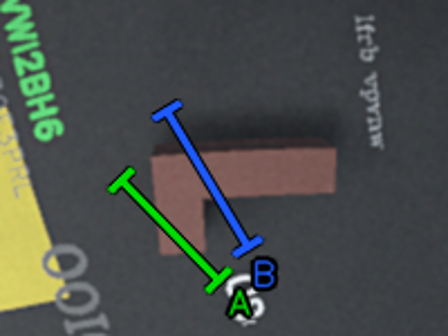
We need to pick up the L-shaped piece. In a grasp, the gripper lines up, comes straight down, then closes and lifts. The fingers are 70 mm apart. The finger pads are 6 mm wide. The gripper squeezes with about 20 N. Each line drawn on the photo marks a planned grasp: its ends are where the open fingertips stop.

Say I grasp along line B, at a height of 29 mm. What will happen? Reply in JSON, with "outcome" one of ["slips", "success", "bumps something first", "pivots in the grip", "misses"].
{"outcome": "misses"}
